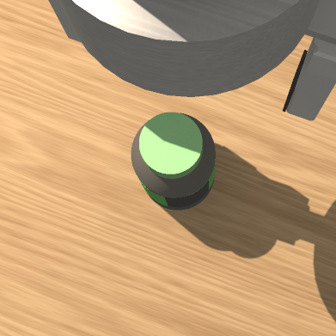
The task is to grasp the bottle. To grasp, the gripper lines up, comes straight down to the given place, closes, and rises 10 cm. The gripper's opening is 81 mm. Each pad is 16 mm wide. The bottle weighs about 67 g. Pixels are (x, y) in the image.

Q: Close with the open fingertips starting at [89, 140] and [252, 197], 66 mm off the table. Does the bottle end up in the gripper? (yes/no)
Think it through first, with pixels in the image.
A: Way in: clear.
The fingers overlap it by 22 mm from their tips.
Width at the pads: 34 mm
Once gripped, the pads press on it about 30° from head-on.
Weight: about 67 g
Center of mass: [175, 161], 7 mm horizontally from the middle of where it's gripped
The pads can hold that.
Answer: yes
